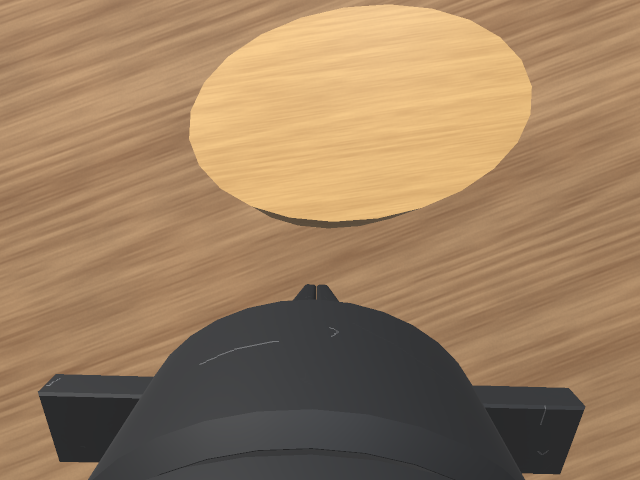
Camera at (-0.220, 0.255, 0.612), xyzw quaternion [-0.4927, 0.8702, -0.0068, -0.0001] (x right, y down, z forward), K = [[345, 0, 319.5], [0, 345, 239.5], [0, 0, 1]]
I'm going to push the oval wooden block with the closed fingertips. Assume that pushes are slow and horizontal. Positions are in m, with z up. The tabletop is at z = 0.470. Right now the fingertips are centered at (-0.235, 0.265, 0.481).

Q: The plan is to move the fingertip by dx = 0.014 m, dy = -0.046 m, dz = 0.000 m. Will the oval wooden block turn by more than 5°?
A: Yes

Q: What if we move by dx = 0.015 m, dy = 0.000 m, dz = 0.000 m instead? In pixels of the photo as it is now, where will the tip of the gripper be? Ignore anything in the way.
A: (294, 257)

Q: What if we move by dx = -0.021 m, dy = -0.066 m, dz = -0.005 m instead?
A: (487, 248)
